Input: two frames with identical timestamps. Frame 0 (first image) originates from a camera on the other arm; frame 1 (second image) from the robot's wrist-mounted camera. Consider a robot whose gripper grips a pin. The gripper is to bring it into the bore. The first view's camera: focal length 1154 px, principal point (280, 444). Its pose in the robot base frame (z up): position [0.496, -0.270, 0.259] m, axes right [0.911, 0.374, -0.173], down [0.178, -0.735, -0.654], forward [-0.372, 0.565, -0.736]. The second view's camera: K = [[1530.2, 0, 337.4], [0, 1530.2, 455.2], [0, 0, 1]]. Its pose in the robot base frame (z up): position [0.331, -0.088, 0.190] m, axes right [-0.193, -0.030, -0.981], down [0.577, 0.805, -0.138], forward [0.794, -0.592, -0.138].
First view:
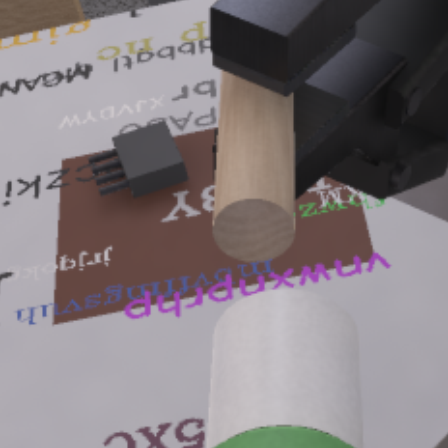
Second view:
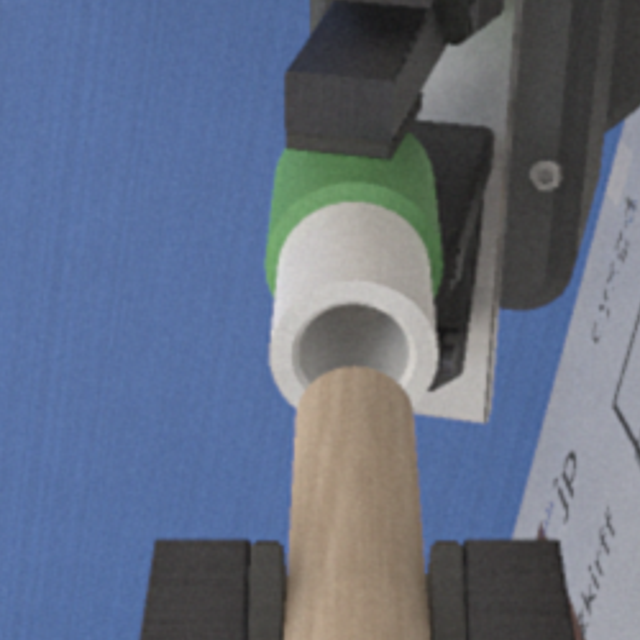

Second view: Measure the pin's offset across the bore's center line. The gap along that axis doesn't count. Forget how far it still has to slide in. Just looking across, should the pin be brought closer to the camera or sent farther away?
farther away
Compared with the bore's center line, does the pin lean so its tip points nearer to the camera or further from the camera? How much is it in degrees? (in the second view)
Further, 1°
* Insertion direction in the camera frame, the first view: [-0.01, 0.78, -0.62]
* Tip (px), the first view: (253, 231)
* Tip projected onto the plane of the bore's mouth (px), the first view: (249, 341)
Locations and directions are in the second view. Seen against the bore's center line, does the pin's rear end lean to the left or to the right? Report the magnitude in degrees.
0°
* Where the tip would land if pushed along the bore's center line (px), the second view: (355, 319)
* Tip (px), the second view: (355, 418)
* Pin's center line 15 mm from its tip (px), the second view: (355, 514)
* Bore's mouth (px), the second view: (353, 356)
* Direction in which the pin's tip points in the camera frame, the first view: [0.00, 0.78, -0.63]
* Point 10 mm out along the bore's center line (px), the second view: (353, 407)
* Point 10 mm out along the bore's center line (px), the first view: (287, 281)
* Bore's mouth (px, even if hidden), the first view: (286, 341)
